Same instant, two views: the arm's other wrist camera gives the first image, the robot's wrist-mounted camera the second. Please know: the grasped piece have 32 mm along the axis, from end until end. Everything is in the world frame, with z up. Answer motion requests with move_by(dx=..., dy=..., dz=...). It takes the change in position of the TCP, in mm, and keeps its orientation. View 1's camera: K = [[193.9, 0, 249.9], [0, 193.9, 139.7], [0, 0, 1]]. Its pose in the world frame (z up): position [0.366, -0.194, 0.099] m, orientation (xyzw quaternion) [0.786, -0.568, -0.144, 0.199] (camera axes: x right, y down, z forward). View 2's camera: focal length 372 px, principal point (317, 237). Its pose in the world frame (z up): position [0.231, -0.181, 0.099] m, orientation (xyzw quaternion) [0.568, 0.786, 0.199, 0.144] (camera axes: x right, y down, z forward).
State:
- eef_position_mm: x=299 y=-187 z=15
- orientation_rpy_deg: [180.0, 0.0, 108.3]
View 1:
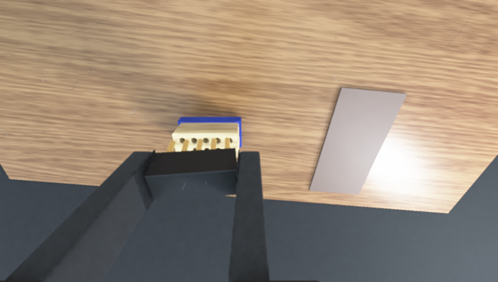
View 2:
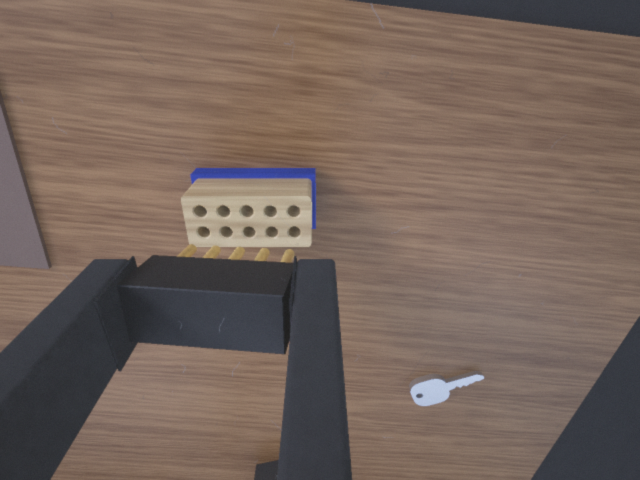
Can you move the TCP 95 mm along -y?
move_by(dx=0, dy=-95, dz=0)

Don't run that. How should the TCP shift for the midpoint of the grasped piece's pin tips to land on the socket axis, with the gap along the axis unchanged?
move_by(dx=-7, dy=-2, dz=0)
